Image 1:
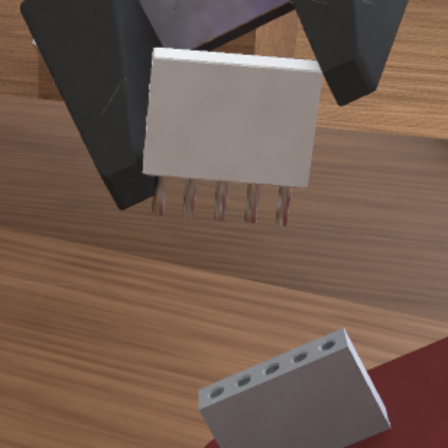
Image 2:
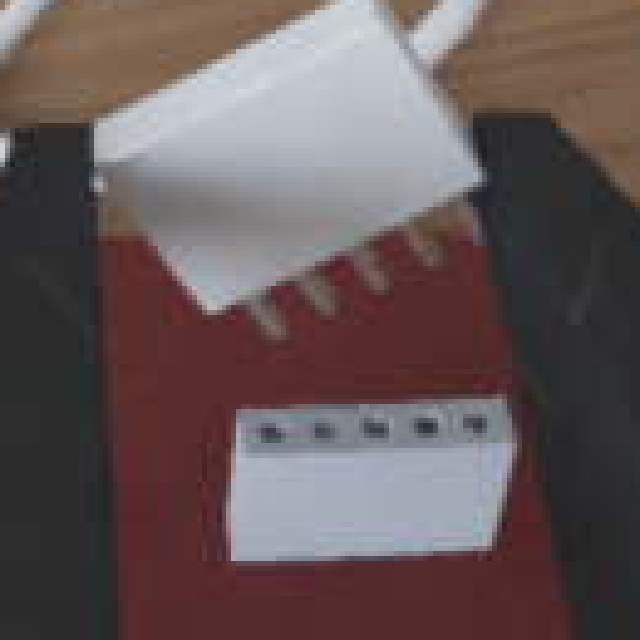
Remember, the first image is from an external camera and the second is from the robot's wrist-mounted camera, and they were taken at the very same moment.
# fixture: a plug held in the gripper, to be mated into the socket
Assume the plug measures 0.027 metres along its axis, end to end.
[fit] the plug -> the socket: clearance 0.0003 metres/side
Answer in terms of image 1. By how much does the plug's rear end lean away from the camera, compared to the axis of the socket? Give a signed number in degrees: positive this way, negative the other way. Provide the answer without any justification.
-6
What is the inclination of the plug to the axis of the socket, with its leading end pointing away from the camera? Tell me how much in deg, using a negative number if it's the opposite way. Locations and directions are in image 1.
6
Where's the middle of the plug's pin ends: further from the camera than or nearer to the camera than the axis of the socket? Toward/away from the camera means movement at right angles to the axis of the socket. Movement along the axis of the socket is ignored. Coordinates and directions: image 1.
Further
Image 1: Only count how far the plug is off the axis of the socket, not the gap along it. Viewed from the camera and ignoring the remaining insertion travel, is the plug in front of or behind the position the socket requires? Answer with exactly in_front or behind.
behind
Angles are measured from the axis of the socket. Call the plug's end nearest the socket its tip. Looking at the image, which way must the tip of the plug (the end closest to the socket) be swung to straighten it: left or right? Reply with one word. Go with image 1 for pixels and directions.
right
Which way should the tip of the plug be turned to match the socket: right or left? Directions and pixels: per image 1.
Right
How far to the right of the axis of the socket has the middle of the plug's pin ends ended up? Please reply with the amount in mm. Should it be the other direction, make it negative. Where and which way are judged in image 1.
4.2
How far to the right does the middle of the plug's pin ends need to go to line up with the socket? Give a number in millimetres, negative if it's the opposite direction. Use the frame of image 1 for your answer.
-4.2
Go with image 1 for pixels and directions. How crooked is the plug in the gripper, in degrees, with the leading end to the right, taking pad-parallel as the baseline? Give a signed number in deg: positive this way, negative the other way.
-32
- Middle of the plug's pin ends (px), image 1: x=219, y=218
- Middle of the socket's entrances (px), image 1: x=271, y=368
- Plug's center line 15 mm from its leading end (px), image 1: x=228, y=132
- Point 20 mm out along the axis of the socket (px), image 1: x=217, y=269
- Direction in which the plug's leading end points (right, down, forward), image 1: [-0.07, 0.94, 0.34]
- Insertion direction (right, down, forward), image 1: [0.47, 0.84, 0.27]
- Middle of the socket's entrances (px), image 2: x=377, y=427
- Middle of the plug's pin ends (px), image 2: x=381, y=281
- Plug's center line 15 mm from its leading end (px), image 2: x=302, y=174
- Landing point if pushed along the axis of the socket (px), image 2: x=352, y=472
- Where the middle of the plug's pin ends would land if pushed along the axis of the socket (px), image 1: x=286, y=343
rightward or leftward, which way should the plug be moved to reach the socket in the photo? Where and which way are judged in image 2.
rightward
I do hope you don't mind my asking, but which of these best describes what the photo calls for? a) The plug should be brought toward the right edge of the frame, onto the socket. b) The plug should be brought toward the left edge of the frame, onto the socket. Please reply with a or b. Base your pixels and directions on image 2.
a
